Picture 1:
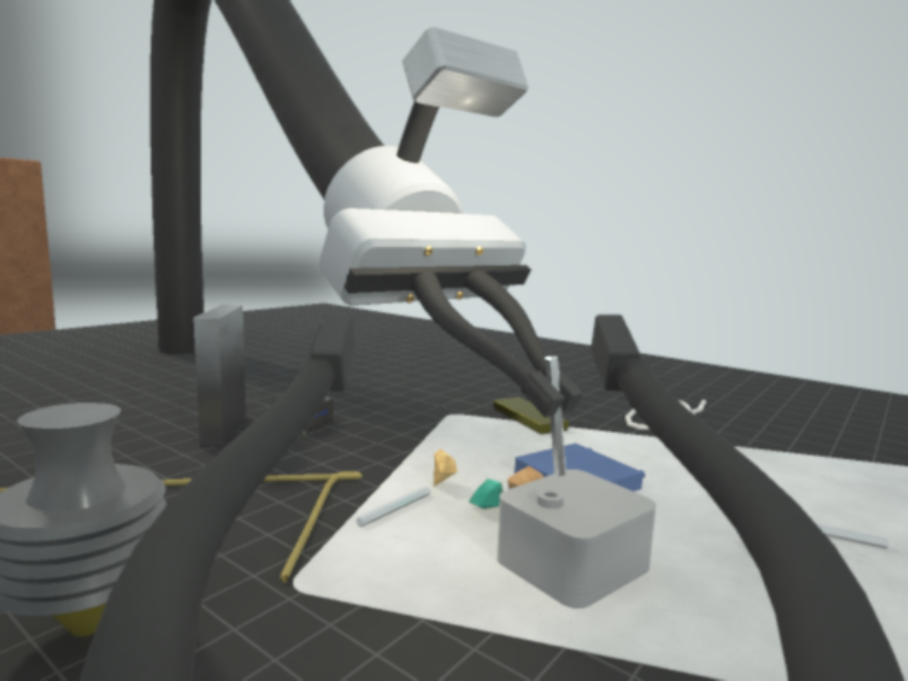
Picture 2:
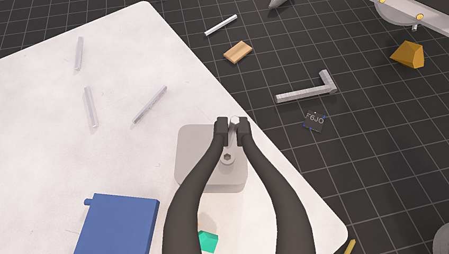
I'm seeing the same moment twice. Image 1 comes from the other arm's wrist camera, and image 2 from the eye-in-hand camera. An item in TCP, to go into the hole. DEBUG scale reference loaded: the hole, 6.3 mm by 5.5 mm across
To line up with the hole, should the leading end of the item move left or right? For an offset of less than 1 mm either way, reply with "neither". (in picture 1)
Left
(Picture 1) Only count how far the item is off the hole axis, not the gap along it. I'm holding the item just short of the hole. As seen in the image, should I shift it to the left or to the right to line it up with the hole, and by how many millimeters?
To the left, 4 mm
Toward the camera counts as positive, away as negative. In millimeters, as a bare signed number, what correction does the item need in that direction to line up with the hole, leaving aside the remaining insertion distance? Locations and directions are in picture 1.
-3
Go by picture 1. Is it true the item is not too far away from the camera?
Yes
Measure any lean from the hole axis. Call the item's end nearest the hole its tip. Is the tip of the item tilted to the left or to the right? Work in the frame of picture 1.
The tip is tilted to the right.
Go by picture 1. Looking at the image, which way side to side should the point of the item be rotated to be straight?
Left
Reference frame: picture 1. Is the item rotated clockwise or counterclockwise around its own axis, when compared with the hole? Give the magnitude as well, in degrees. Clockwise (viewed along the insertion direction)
Can't tell exactly from this view: probably between 29° clockwise and 6° counterclockwise. I'd look again from closer, or from another side.
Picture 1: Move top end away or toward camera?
toward
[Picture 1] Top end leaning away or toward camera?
away
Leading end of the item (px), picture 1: [560, 474]
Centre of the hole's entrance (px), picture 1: [550, 494]
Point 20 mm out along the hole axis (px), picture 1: [553, 453]
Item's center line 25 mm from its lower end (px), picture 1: [556, 420]
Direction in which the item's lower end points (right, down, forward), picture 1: [0.10, 0.99, 0.13]
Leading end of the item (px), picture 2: [227, 145]
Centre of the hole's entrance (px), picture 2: [227, 156]
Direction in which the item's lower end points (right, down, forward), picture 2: [-0.07, 0.35, 0.94]
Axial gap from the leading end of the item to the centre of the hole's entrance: 11 mm
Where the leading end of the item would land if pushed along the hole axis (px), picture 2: [227, 151]
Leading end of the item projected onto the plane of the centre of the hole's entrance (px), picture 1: [558, 498]
